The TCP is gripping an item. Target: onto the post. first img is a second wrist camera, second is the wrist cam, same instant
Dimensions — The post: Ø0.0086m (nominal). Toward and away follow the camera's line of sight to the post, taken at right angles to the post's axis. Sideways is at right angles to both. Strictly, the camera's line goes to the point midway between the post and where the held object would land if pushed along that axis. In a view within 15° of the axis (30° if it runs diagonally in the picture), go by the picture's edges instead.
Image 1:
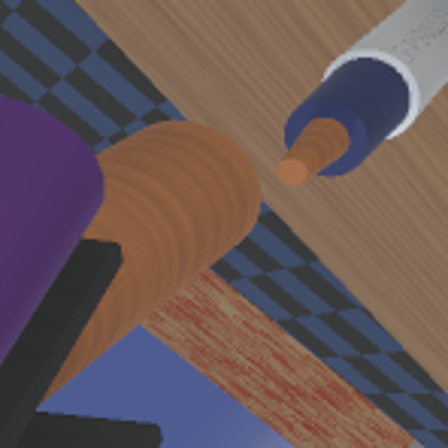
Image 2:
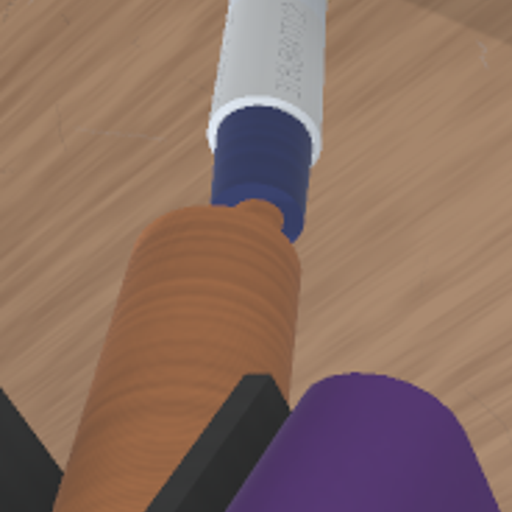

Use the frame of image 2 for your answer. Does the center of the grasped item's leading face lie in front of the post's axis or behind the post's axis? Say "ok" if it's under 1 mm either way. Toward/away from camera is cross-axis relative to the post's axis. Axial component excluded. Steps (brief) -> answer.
Image 2: leading end at [219, 267], post at [251, 276]
Image 1: leading end at [189, 187], post at [292, 172]
Let g be the gap along the axis, d the offset away from image 2's camera, and s the offset to the right in image 2
s ≈ -2.4 mm
In image 2 it looks -0.5 mm out along the axis: 0.55 g + 0.84 d + 0.01 s = -0.5
In image 1 it looks -4.8 mm across the axis (down is positive): 0.98 d - 0.2 s = -4.8
Solving: g = 7.4 mm, d = -5.4 mm
Final answer: In front

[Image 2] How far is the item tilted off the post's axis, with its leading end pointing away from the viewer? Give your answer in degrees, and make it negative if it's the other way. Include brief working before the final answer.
If it were straight, the item would be seen about 33° from end-on
It's seen about 29° from end-on
Its tail end leans 33 - 29 = 4° toward the viewer, so its leading end points away from the viewer
Final answer: 4

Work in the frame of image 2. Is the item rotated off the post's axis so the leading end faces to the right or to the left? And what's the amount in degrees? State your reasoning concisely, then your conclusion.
Leading end at [219, 267]
20 mm back along its center line: [192, 400]
If it were straight, that would be at [199, 414]
The difference has a component of 7.9 px to the left
At about 16.62 px/mm, that's 7.9 / 16.62 = 0.5 mm
Its tail end leans asin(0.5 / 20) = 1° that way, so its leading end points to the right
Final answer: Right, 1°

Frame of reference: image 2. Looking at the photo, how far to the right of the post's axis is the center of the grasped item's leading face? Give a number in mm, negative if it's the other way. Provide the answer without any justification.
-2.4
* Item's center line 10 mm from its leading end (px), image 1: [130, 227]
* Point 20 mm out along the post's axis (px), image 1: [208, 254]
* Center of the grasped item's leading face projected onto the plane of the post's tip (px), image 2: [225, 222]
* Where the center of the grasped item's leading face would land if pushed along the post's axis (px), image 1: [221, 161]
